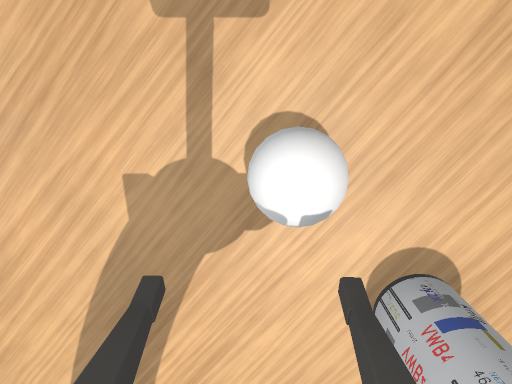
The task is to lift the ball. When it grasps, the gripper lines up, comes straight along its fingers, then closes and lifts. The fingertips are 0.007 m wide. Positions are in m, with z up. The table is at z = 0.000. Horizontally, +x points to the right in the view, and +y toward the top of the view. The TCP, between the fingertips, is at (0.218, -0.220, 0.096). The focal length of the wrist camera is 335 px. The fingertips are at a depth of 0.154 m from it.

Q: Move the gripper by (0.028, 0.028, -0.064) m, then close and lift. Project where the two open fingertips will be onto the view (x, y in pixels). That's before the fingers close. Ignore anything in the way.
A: (235, 190) and (364, 190)

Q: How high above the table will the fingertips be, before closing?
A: 0.032 m

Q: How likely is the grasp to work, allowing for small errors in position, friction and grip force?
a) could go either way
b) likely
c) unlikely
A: b
